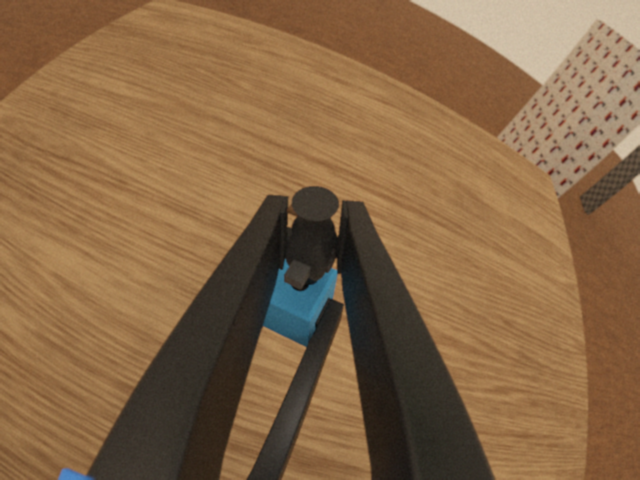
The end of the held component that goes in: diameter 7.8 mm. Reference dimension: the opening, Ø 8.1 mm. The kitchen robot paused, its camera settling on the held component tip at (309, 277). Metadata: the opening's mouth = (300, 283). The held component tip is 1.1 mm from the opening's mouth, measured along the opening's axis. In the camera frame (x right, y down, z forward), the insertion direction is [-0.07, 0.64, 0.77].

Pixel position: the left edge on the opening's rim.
(290, 282)
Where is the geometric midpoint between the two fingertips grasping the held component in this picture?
(313, 225)
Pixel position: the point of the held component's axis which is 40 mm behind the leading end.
(314, 217)
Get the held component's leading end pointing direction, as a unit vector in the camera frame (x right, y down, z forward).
[-0.06, 0.60, 0.80]
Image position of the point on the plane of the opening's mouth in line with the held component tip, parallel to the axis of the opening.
(309, 279)
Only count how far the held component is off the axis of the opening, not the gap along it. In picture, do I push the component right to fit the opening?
No
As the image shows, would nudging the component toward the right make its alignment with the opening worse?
Yes
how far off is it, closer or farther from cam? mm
farther, 2 mm
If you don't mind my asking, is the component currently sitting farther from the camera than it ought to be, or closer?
farther
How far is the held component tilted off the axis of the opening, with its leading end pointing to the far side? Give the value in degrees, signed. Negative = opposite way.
3.0
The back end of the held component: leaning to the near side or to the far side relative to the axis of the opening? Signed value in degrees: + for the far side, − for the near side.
-3.0
